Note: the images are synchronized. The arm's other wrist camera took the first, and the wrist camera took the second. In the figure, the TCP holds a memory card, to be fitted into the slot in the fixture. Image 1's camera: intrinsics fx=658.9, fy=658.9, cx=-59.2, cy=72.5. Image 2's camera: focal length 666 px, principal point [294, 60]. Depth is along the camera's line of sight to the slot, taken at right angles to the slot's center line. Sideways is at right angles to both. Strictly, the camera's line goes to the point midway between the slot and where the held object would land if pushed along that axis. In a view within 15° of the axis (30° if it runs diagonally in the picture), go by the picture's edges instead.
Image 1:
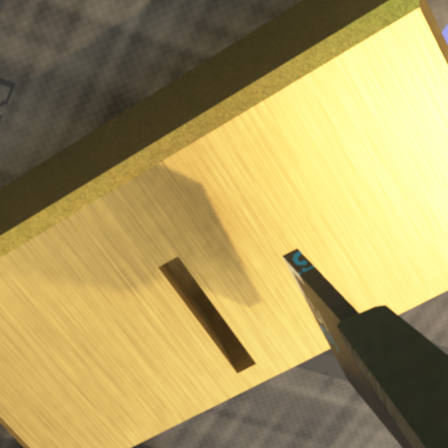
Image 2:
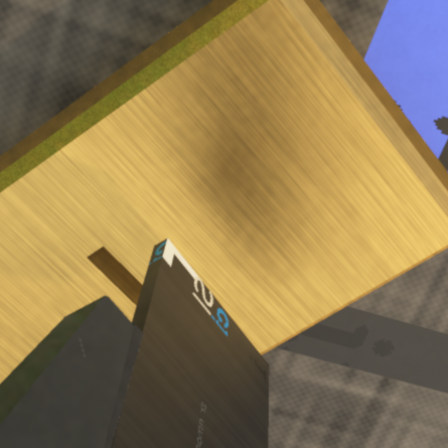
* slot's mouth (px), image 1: [208, 317]
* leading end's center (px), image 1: [322, 315]
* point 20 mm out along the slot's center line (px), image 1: [270, 432]
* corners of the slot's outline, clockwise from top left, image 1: [158, 267], [178, 256], [256, 363], [237, 373]
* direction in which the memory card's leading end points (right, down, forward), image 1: [-0.03, -0.32, 0.95]
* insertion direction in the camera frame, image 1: [0.00, -0.36, 0.93]
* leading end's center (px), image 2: [213, 306]
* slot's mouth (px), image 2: [152, 307]
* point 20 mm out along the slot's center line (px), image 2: [119, 423]
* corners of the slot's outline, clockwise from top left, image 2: [86, 257], [103, 246], [213, 354], [196, 364]
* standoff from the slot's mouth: 9 mm
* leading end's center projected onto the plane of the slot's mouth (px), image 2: [220, 262]
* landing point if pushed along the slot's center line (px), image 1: [289, 272]
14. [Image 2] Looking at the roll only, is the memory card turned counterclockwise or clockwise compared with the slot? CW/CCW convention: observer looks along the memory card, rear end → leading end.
clockwise
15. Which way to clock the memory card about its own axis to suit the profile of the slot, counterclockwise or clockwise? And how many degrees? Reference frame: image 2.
5° counterclockwise
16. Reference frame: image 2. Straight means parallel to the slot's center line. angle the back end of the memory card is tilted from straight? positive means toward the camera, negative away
+3°
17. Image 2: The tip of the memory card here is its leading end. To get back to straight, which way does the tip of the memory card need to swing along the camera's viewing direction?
Toward the camera
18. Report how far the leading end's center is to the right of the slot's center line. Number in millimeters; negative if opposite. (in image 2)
+8
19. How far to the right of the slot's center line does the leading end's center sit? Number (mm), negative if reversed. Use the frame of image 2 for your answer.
+8
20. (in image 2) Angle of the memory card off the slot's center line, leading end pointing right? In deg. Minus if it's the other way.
-1
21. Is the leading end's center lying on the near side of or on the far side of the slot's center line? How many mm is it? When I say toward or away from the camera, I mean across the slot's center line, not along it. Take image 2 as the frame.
10 mm to the near side
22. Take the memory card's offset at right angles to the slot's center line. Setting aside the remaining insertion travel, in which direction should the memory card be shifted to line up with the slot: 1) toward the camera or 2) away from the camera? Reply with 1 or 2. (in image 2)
2
